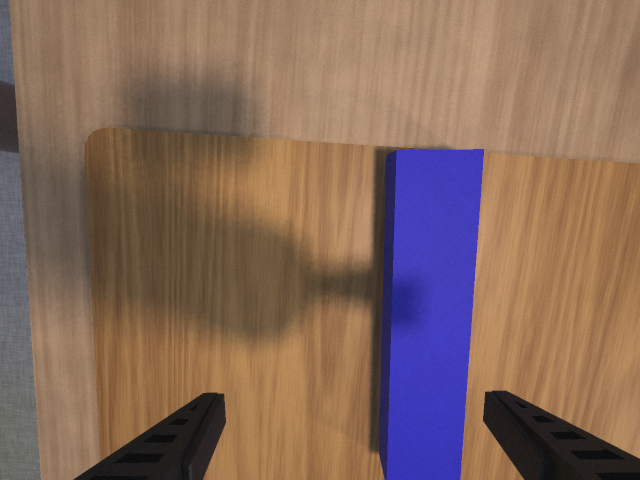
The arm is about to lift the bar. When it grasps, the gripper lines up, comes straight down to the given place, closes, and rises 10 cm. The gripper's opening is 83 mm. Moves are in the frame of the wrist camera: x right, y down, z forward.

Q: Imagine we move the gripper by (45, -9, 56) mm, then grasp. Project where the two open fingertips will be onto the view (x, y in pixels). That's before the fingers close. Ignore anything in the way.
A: (348, 329) and (514, 328)

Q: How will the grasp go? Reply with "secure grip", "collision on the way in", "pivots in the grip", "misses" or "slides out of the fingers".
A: misses

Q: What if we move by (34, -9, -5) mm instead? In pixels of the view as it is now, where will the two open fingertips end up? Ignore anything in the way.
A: (331, 386) and (603, 383)

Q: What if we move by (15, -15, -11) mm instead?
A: (265, 375) and (556, 372)

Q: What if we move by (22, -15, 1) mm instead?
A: (293, 358) and (549, 356)

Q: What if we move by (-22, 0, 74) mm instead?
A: (226, 336) and (375, 335)
